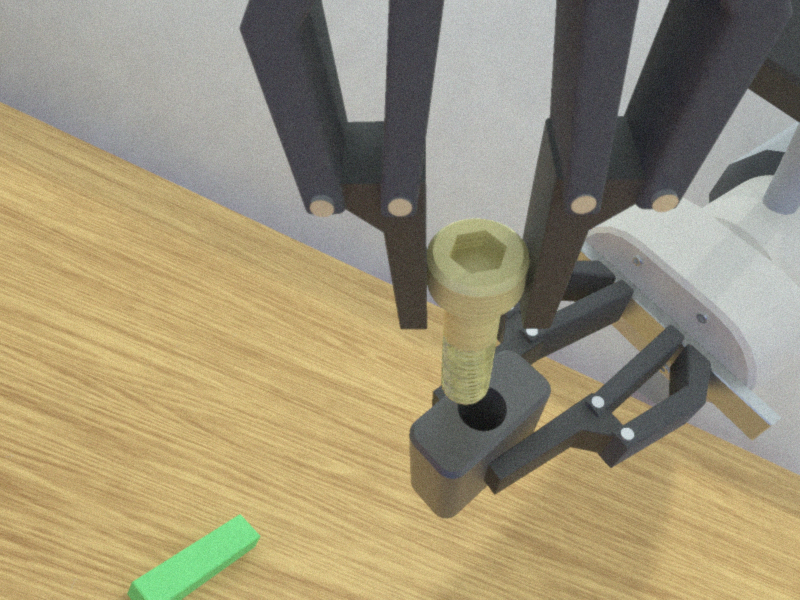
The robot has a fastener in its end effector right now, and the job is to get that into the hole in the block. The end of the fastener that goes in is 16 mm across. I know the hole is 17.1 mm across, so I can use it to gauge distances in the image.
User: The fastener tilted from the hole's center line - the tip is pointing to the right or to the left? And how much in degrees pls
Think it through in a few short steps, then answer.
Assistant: Tip at (464, 383)
50 mm back along its center line: (473, 293)
If it were straight, that would be at (477, 299)
The difference has a component of 5.1 px to the left
At about 3.85 px/mm, that's 5.1 / 3.85 = 1.3 mm
Its back end leans asin(1.3 / 50) = 1° that way, so its tip points to the right
So: 1 degree right
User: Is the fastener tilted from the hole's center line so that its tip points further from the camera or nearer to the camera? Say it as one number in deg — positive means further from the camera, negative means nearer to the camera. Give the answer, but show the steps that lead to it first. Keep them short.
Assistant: Tip at (464, 383)
50 mm back along its center line: (473, 293)
If it were straight, that would be at (477, 299)
The difference has a component of 4.9 px further from the camera
At about 3.14 px/mm, that's 4.9 / 3.14 = 1.6 mm
Its back end leans asin(1.6 / 50) = 2° that way, so its tip points nearer to the camera
So: -2
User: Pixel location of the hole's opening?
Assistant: (482, 407)
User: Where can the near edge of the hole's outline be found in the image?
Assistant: (478, 430)
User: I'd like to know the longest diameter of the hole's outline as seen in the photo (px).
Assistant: 50
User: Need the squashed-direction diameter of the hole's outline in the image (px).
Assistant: 45
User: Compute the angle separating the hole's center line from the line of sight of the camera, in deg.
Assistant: 24
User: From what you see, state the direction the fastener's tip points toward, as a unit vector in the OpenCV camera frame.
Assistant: [0.04, 0.59, 0.81]
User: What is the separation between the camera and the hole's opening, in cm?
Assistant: 20.8 cm
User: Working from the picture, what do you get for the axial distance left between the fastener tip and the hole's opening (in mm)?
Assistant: 12.8
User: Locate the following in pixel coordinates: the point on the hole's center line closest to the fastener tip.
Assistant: (485, 392)
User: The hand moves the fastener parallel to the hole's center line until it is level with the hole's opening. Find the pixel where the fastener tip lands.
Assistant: (462, 399)
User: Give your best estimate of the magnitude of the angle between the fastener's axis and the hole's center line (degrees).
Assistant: 2
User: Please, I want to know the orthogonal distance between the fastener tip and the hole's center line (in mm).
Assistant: 7.3
